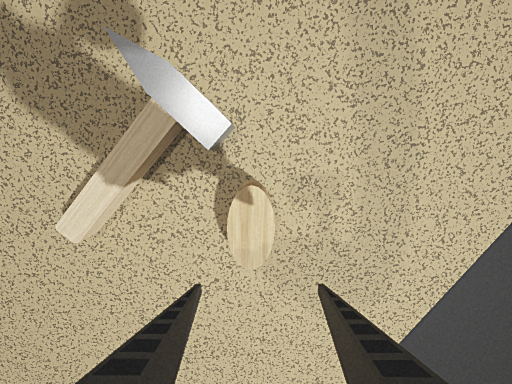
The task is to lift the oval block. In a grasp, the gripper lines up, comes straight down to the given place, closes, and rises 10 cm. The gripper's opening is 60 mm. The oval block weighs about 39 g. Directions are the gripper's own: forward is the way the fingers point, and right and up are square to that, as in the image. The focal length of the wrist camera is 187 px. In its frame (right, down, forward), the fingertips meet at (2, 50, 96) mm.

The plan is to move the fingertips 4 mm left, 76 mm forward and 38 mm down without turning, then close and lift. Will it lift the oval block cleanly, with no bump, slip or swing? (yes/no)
no

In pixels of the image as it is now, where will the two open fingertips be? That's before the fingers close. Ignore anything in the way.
(223, 264) and (286, 264)

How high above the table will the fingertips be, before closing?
14 mm
